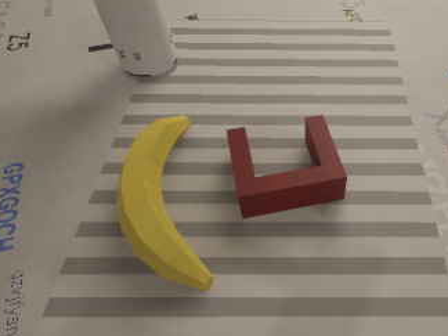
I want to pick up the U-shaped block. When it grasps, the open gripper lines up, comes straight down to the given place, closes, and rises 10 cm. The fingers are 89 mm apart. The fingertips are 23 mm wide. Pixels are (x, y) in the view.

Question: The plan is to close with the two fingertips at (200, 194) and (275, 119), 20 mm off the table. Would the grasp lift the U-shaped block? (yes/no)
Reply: yes
